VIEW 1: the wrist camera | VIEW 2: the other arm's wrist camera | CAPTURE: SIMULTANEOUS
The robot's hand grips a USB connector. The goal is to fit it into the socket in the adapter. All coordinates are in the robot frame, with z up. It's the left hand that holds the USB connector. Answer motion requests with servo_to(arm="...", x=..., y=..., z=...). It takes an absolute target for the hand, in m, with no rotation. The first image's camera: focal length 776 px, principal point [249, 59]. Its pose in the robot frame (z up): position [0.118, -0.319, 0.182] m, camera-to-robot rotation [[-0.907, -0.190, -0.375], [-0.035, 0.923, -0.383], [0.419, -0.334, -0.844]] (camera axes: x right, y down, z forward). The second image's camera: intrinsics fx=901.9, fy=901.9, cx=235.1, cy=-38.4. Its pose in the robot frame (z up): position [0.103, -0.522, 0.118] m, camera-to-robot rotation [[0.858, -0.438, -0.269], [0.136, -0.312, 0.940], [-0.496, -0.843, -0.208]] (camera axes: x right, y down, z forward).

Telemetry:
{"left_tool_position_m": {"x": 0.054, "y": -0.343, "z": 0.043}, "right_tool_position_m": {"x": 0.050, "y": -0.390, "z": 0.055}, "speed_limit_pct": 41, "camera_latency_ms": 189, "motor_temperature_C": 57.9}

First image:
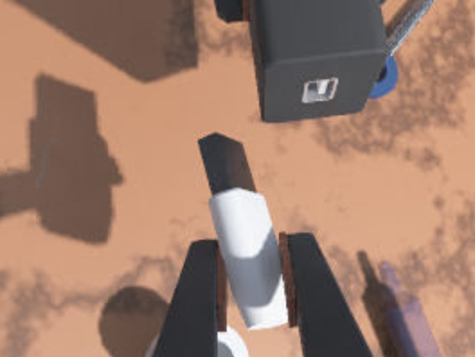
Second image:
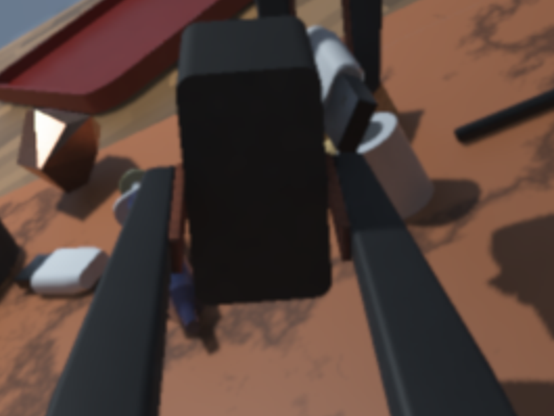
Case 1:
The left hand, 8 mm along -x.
servo_to(arm="left", x=0.046, y=-0.343, z=0.043)

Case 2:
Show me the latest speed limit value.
41%
